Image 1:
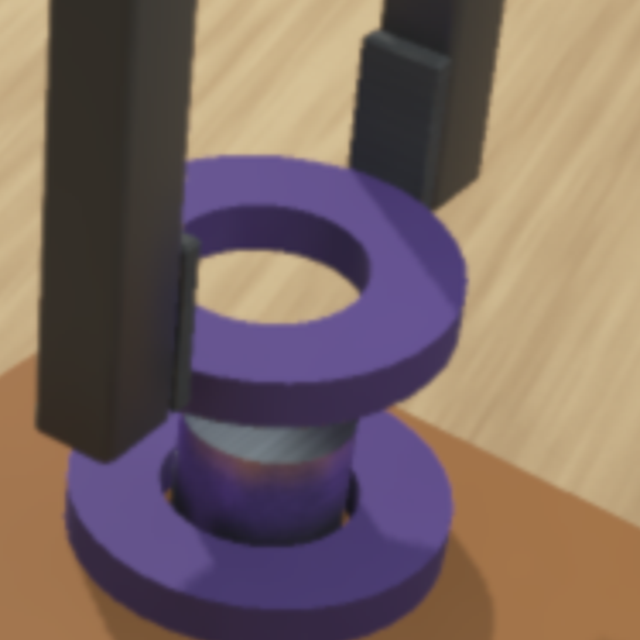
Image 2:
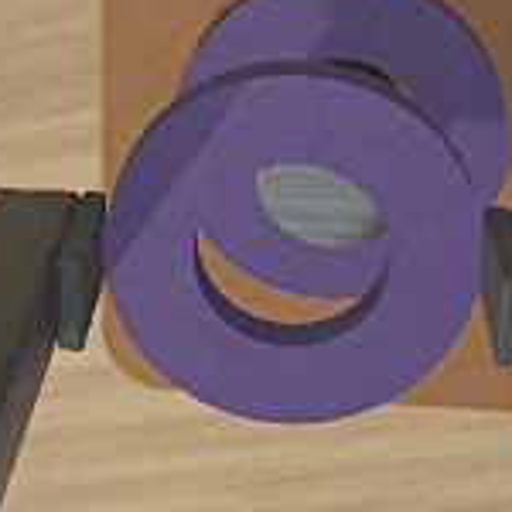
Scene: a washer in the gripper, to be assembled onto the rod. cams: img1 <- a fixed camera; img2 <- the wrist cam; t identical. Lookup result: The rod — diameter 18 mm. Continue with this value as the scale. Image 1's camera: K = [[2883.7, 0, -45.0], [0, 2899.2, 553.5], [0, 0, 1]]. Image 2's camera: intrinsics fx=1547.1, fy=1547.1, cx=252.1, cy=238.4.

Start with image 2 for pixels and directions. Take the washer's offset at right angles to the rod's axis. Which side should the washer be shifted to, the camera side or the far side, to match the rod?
The camera side, 5 mm.
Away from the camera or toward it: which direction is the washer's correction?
Toward the camera.
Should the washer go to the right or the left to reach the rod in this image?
The right
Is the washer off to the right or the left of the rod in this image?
The left
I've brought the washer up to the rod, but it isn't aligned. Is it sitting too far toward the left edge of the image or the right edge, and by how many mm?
The left edge, 4 mm
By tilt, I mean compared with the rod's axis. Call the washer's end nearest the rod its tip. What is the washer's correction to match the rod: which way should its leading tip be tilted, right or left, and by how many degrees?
Right, 1.9 degrees
